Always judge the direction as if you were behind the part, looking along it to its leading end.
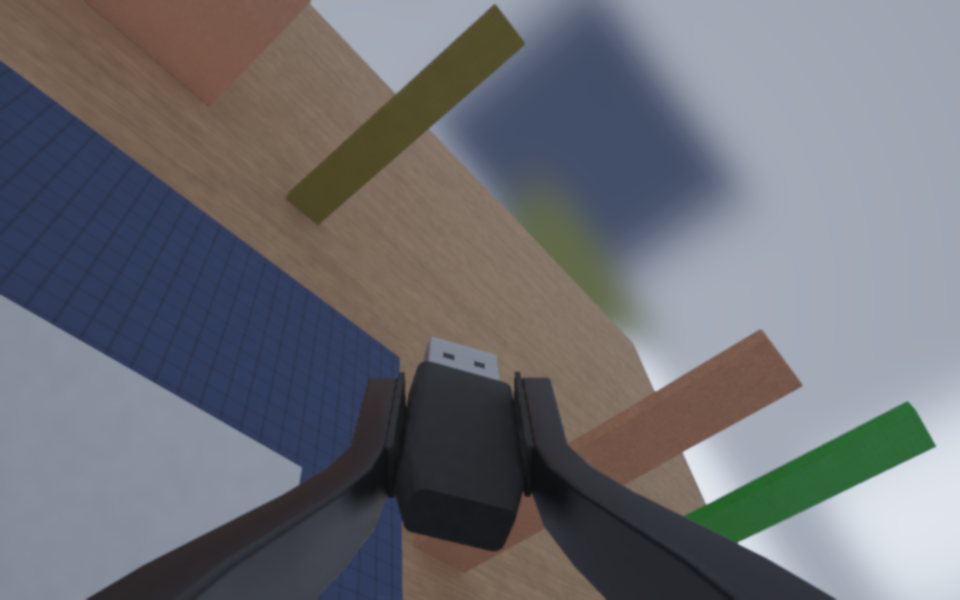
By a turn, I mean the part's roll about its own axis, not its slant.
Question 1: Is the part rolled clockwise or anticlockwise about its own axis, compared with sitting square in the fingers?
Clockwise
